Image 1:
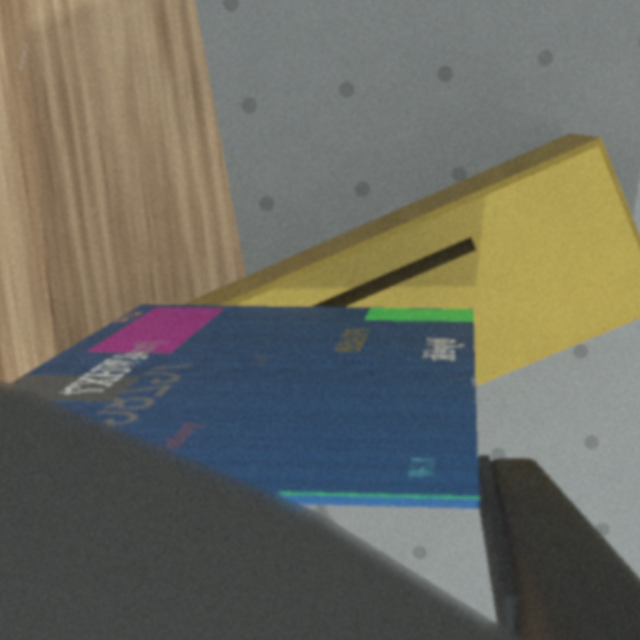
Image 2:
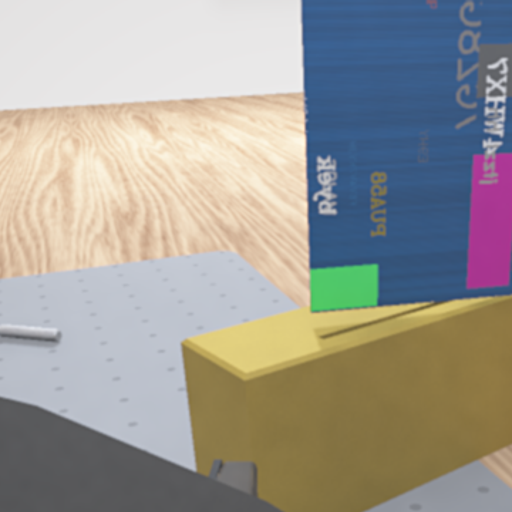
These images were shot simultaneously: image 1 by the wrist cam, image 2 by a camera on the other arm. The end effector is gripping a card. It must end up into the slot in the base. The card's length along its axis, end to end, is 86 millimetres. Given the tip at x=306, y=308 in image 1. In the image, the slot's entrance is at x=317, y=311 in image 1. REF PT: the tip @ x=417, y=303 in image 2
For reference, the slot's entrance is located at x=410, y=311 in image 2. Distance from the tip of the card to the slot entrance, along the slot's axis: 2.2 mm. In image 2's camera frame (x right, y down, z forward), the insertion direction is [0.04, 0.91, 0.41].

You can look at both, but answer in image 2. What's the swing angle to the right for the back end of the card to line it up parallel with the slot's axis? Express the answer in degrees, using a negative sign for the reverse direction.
-1

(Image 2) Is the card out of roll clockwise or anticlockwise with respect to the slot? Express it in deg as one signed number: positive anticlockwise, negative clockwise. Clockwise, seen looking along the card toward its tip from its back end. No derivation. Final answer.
-24

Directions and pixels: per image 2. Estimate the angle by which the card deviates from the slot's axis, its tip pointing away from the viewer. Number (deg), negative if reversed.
-1

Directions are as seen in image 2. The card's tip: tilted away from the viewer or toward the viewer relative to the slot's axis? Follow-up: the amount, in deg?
toward, 1 degree
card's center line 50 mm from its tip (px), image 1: x=243, y=387
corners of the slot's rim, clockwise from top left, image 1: x=164, y=369, x=470, y=236, x=476, y=250, x=171, y=382
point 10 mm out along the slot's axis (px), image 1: x=310, y=322
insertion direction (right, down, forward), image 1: [0.04, -0.21, 0.98]
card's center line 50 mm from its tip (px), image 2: x=422, y=88
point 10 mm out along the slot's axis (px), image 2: x=410, y=272
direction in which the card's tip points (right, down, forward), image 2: [0.02, 0.92, 0.40]
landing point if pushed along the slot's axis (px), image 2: x=417, y=311
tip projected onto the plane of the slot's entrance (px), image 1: x=308, y=306

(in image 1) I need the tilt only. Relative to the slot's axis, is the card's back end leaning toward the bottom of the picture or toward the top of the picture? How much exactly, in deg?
down, 1 degree
